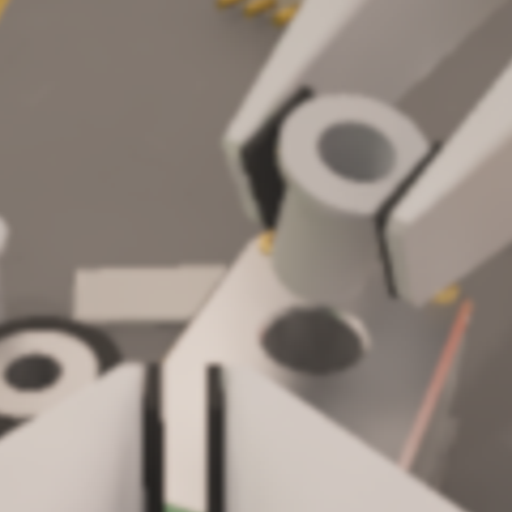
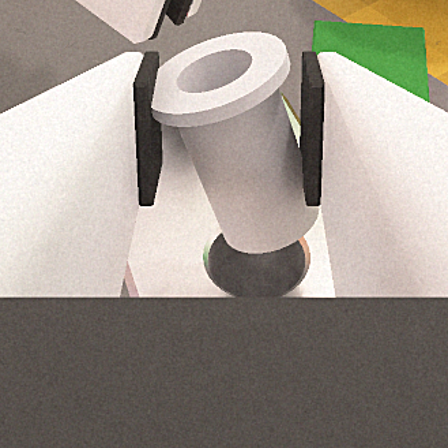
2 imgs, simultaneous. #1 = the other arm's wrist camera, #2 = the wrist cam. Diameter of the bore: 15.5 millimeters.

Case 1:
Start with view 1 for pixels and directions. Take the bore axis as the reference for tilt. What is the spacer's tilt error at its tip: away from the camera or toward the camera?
The tip is off by 20° away from the camera.
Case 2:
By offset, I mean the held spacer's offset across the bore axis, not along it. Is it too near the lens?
No
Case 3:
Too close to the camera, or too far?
Too far.
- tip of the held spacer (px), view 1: (319,262)
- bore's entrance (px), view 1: (313,338)
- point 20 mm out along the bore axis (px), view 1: (323,227)
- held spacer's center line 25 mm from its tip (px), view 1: (355,154)
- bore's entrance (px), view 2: (256,255)
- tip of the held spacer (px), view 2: (270,218)
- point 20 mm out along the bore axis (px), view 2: (258,167)
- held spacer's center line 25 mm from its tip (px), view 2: (215,74)
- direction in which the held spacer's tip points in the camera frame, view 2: [0.31, 0.81, 0.49]
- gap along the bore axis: 12 mm
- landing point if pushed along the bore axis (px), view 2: (269,268)
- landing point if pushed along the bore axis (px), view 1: (313,325)
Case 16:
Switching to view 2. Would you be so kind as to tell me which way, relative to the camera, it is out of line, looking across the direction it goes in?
Toward the camera
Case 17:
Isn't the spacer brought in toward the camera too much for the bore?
Yes
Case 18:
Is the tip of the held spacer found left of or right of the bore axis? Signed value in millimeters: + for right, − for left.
2
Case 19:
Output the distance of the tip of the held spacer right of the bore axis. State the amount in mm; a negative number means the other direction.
2
